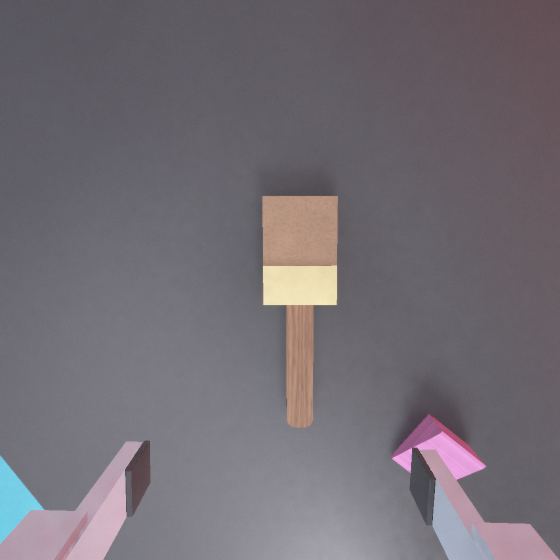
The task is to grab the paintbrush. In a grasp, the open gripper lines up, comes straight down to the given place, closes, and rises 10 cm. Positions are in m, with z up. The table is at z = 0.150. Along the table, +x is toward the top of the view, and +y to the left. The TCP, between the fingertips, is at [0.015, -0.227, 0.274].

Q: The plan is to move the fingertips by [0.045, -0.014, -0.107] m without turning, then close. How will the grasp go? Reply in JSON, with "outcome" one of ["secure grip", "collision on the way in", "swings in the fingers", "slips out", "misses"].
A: {"outcome": "misses"}
